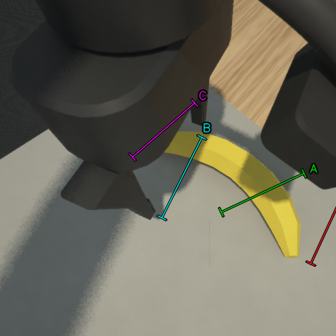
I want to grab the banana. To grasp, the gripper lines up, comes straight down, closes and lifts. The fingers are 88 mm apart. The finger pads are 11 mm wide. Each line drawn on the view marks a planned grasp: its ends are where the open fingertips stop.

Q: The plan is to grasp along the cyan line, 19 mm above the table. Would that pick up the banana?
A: No.
